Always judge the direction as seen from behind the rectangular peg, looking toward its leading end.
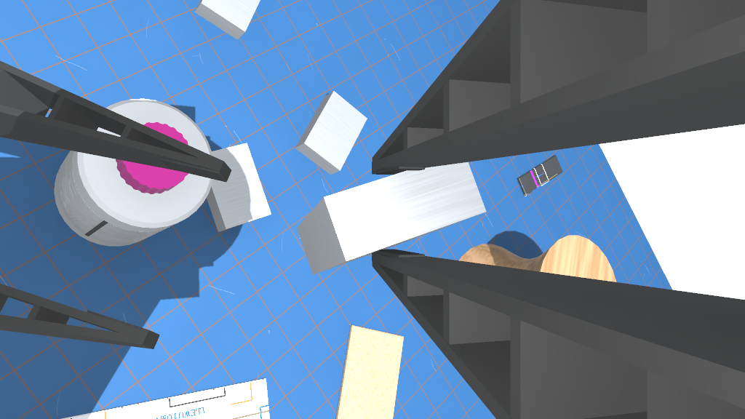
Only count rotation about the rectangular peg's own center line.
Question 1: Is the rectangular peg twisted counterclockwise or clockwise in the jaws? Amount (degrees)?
18° counterclockwise
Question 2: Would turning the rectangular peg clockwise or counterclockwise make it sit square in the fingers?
Clockwise
